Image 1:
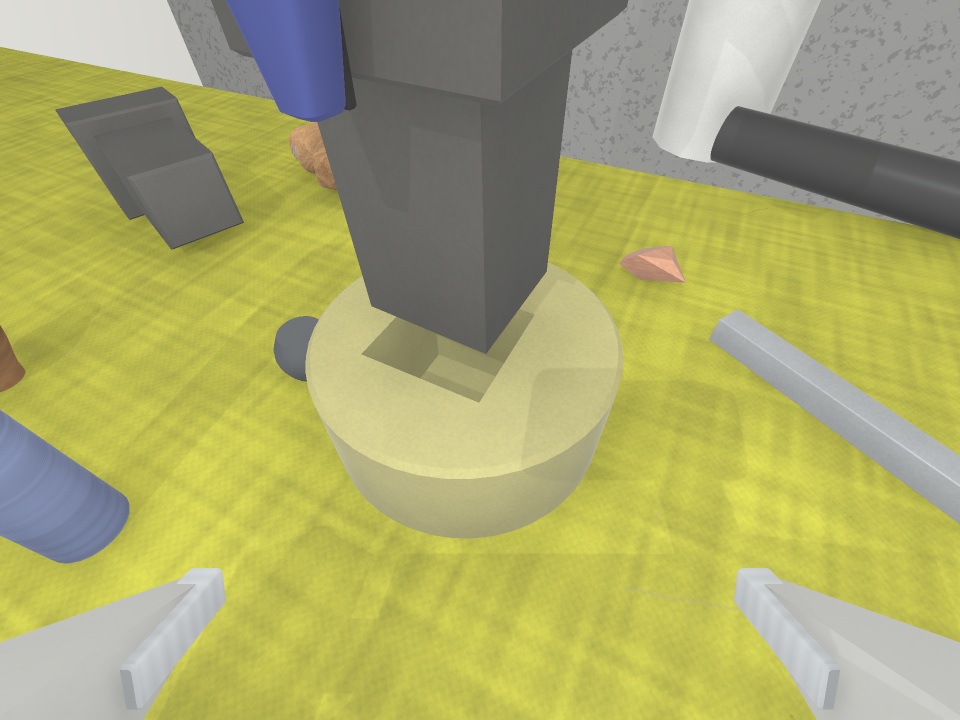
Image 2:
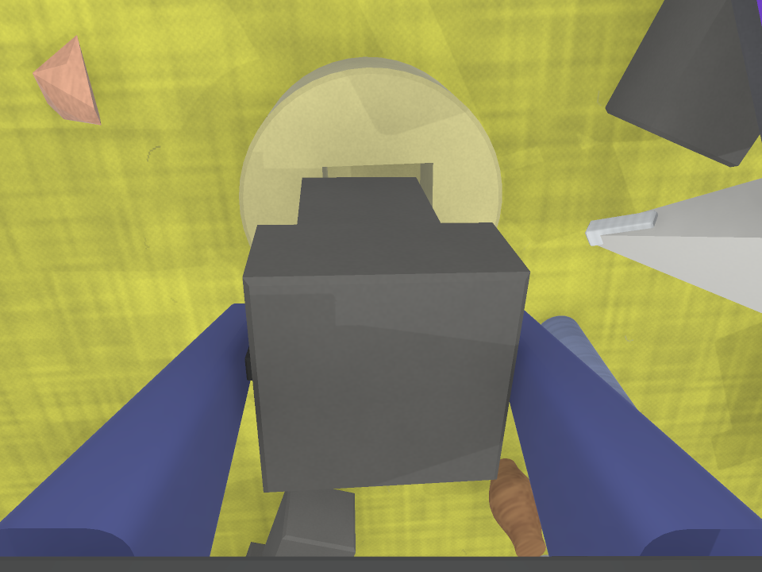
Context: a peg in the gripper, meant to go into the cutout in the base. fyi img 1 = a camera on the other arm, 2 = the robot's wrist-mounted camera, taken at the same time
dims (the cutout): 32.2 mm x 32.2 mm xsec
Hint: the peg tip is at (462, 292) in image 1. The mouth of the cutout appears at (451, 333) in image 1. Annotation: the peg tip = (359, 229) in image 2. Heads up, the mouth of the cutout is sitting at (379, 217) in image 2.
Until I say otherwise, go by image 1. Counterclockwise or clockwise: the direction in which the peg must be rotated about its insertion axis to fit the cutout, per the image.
counterclockwise

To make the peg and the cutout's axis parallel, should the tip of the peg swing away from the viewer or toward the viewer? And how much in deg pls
2 deg toward

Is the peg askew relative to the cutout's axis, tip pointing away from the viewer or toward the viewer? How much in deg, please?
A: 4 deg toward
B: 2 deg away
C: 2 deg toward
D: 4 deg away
B

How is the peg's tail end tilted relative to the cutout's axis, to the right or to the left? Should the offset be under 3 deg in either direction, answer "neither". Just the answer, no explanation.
neither

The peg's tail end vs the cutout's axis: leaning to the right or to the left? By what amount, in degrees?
1 deg left

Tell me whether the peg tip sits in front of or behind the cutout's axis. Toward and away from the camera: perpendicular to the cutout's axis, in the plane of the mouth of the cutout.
behind
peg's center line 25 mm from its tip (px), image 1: (455, 198)
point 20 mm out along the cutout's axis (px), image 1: (446, 268)
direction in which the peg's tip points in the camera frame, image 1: [0.03, 0.64, 0.77]
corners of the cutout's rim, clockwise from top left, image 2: (322, 167), (433, 162), (431, 263), (329, 268)
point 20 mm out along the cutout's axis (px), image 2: (383, 243)
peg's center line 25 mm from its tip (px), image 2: (365, 265)
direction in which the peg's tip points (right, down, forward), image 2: [-0.10, -0.45, 0.89]
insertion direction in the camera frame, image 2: [-0.06, -0.45, 0.89]
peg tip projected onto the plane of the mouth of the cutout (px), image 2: (358, 218)
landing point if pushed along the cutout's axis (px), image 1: (463, 318)

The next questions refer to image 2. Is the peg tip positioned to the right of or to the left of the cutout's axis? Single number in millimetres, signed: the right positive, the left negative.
-6

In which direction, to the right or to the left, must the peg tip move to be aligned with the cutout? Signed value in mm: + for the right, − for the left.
6
